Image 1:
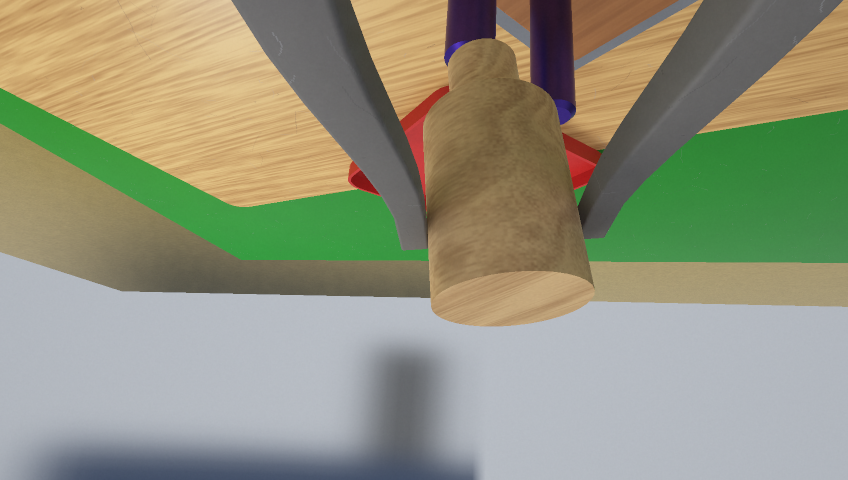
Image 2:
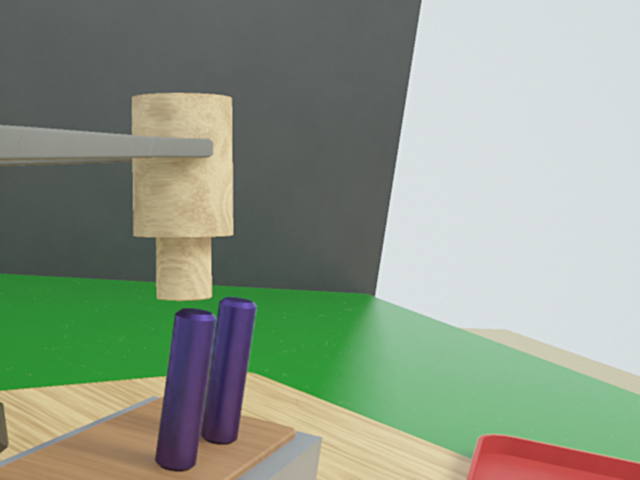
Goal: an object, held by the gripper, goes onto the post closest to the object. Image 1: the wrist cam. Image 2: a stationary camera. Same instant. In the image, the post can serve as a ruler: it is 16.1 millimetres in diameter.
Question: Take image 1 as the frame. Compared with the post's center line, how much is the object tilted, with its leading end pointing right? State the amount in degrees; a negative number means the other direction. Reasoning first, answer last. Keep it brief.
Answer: Leading end at (481, 65)
50 mm back along its center line: (499, 207)
If it were straight, that would be at (476, 217)
The difference has a component of 21.8 px right
At about 3.83 px/mm, that's 21.8 / 3.83 = 5.7 mm
Its rear end leans asin(5.7 / 50) = 7° that way, so its leading end points left
Answer: -7
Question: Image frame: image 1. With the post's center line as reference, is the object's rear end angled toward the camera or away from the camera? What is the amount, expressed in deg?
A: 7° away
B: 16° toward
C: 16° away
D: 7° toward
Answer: D
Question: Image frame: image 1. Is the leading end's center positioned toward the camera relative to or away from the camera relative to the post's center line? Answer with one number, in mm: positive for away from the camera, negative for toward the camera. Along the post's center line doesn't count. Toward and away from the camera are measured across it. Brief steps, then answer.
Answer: Image 1: leading end at (481, 65), post at (469, 63)
Image 2: leading end at (184, 297), post at (196, 311)
Let g be the gap along the axis, d the offset away from image 1's camera, and s the offset to the right in image 1
s ≈ 3.8 mm
In image 1 it looks 0.5 mm out along the axis: 0.77 g + 0.64 d - 0.01 s = 0.5
In image 2 it looks -5.3 mm across the axis (right is positive): 0.95 d - 0.33 s = -5.3
Solving: g = 4.2 mm, d = -4.3 mm
Answer: -4.3
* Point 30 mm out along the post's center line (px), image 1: (465, 146)
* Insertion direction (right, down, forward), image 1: [0.07, -0.94, 0.34]
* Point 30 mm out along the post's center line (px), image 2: (207, 233)
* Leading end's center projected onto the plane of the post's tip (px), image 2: (182, 308)
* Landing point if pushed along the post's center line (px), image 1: (481, 54)
